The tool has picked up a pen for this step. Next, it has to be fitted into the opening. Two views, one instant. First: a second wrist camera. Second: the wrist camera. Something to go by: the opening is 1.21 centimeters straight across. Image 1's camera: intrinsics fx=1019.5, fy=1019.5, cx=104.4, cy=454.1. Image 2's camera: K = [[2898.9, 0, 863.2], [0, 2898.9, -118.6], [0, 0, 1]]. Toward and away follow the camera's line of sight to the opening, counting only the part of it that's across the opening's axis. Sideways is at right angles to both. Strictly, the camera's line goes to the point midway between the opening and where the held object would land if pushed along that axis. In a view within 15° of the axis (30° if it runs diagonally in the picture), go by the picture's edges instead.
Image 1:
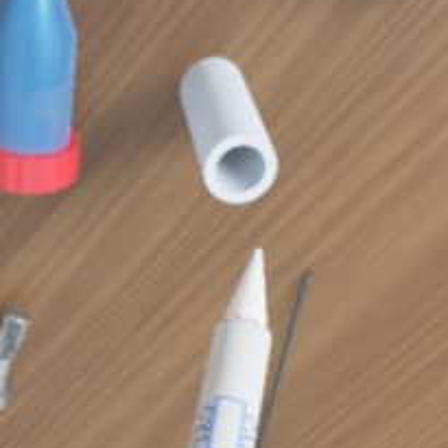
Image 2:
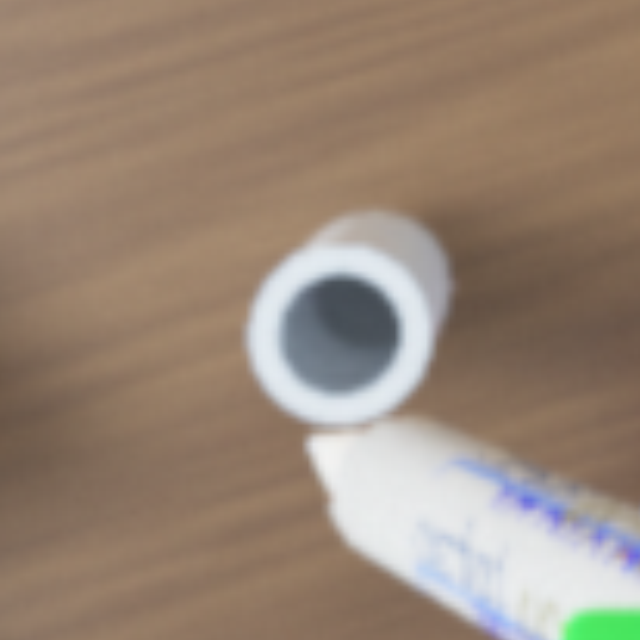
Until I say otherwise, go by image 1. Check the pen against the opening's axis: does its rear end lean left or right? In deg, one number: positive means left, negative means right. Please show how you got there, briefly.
Leading end at (258, 250)
50 mm back along its center line: (222, 442)
If it were straight, that would be at (312, 406)
The difference has a component of 98.3 px left
At about 6.08 px/mm, that's 98.3 / 6.08 = 16.2 mm
Its rear end leans asin(16.2 / 50) = 19° that way, so its leading end points right
So: 19

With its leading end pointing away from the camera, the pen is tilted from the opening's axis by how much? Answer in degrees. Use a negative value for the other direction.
-4

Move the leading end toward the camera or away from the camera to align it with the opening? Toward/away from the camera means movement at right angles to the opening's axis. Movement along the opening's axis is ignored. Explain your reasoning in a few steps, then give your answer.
Leading end at (258, 250), opening at (240, 169)
Gap along the axis ≈ 42.0 mm
Pushed straight in, it lands at (226, 158)
Its miss has a component of 15.0 px toward the camera
Scale that way ≈ 3.93 px/mm
Offset = 15.0 / 3.93 = 3.8 mm
So: Away

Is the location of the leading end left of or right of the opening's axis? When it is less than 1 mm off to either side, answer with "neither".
Left
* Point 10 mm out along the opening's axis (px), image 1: (247, 189)
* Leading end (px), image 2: (317, 443)
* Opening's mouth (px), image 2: (340, 334)
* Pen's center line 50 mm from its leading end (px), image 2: (509, 544)
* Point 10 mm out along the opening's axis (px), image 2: (331, 346)
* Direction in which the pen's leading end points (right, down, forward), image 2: [-0.42, 0.04, 0.90]
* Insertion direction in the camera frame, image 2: [-0.10, 0.04, 0.99]
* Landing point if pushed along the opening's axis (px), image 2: (355, 378)

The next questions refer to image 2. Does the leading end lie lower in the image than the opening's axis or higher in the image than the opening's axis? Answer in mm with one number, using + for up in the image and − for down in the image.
-4.2

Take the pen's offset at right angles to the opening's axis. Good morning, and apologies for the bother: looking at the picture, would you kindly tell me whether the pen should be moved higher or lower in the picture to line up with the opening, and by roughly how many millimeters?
Higher, by 4.2 mm
